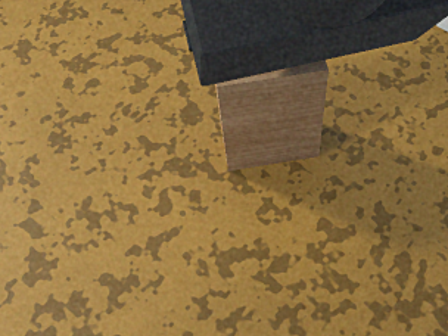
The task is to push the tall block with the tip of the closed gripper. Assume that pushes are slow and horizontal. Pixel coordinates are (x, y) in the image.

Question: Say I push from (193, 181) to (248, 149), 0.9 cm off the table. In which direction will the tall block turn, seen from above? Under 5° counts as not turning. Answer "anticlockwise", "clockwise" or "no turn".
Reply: no turn
